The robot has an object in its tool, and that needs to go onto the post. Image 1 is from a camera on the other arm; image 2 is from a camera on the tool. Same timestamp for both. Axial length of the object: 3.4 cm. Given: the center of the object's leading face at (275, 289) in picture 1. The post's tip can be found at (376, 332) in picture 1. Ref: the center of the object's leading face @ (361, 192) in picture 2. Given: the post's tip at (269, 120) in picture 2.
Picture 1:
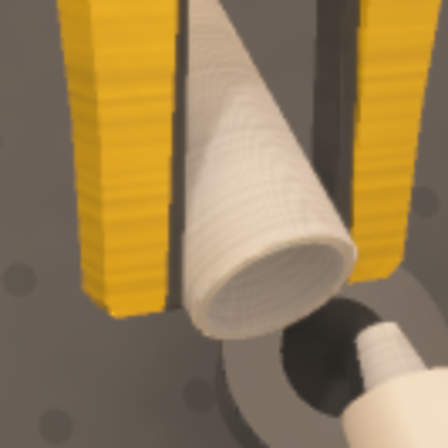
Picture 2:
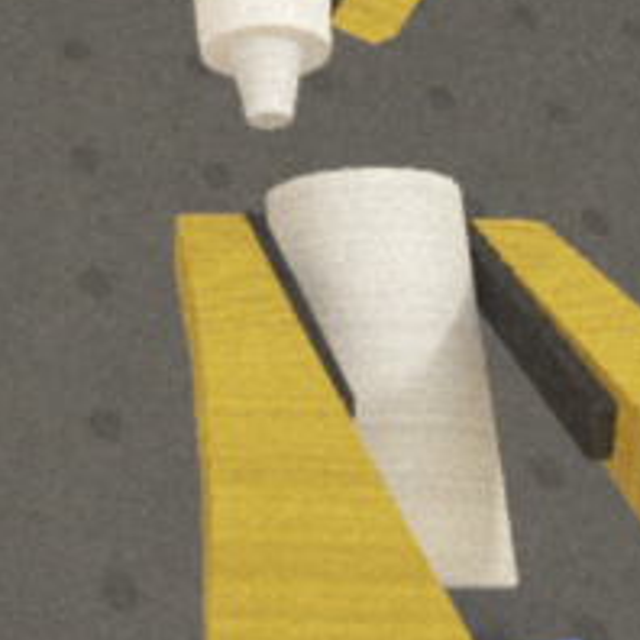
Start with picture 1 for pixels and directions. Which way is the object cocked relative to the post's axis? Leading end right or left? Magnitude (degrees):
Right, 6°
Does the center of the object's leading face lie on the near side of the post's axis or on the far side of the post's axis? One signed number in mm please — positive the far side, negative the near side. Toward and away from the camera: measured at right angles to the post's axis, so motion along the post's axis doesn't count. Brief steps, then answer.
Picture 1: leading end at (275, 289), post at (376, 332)
Picture 2: leading end at (361, 192), post at (269, 120)
Let g be the gap along the axis, d the offset away from picture 1's camera, and s the offset to the right in picture 1
s ≈ -7.7 mm
In picture 1 it looks 7.5 mm out along the axis: 0.94 g - 0.35 d - 0.01 s = 7.5
In picture 2 it looks 8.2 mm across the axis (right is positive): -0.74 d - 0.67 s = 8.2
Solving: g = 6.4 mm, d = -4.1 mm
Answer: -4.1
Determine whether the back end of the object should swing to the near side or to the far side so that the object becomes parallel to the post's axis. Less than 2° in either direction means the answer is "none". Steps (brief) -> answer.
Leading end at (275, 289)
20 mm back along its center line: (199, 139)
If it were straight, that would be at (213, 127)
The difference has a component of 5.1 px to the far side
At about 4.56 px/mm, that's 5.1 / 4.56 = 1.1 mm
Its back end leans asin(1.1 / 20) = 3° that way, so its leading end points to the near side
Answer: Near side
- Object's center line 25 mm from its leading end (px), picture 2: (393, 467)
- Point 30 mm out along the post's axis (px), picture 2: (290, 435)
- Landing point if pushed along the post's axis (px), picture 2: (354, 130)
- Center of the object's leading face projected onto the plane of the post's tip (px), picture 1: (297, 346)
